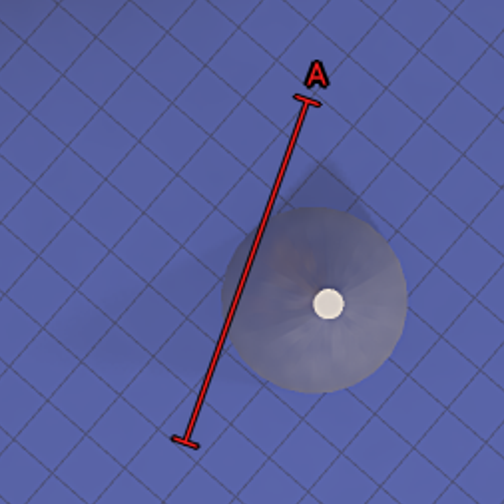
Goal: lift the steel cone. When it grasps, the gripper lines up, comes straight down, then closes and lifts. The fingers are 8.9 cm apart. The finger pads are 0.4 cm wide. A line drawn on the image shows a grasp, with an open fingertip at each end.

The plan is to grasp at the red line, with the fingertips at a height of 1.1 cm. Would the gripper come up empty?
Yes.
